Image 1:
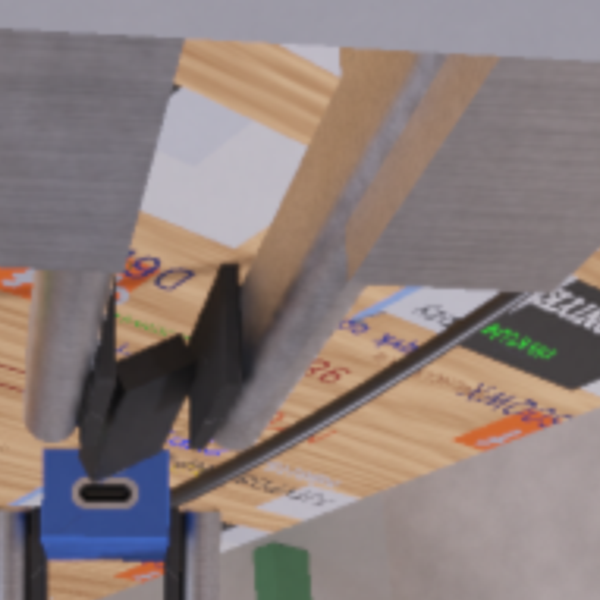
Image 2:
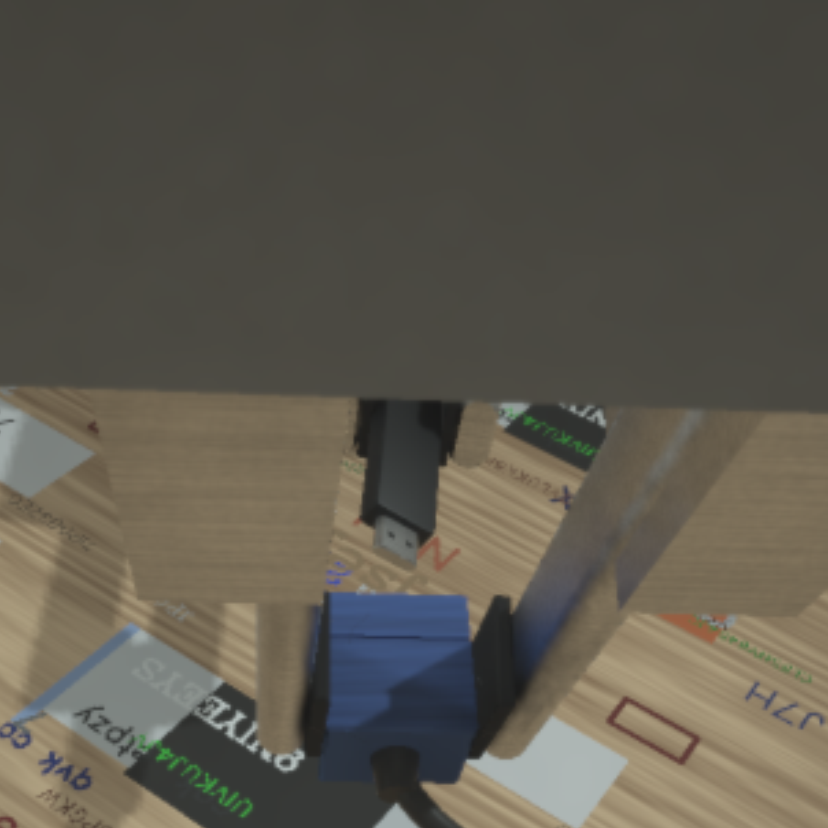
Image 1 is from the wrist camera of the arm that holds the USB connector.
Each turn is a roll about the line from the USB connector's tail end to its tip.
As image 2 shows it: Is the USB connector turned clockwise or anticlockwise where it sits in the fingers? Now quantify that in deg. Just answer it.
Clockwise, 28°
